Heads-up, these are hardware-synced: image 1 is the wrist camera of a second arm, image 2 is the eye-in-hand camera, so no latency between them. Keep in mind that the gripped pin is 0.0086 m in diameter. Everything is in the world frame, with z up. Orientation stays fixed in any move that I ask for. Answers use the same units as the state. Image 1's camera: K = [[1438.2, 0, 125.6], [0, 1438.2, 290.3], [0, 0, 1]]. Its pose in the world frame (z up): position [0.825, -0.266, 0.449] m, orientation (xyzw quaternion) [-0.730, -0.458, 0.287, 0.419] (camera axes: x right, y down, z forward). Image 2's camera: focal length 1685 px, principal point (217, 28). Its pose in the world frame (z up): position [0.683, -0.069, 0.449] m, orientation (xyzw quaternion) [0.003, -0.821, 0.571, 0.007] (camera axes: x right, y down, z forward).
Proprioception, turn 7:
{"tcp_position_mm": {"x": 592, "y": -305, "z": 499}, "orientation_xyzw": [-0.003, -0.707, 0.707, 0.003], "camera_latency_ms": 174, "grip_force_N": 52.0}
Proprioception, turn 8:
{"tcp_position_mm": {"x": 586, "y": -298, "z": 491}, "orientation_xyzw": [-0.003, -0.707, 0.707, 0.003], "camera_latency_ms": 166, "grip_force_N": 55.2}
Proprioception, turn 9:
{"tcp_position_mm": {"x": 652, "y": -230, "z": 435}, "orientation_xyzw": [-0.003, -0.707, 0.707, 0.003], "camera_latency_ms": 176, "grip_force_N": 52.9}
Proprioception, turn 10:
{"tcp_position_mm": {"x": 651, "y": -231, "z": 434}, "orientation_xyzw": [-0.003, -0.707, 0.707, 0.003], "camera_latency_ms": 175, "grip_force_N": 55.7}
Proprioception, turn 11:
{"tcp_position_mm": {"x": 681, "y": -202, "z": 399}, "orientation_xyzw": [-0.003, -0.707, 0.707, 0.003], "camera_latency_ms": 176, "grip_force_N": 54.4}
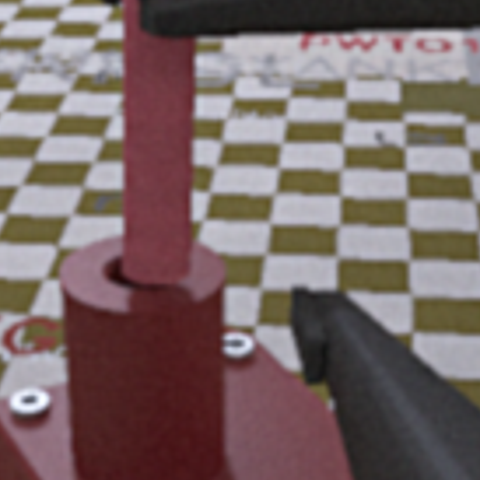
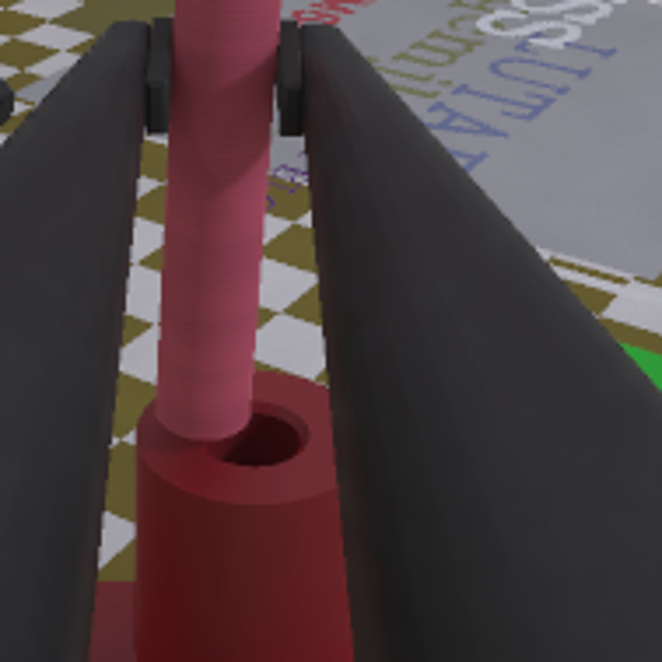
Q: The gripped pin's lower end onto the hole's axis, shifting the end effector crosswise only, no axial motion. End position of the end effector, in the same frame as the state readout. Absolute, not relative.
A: {"x": 676, "y": -202, "z": 399}
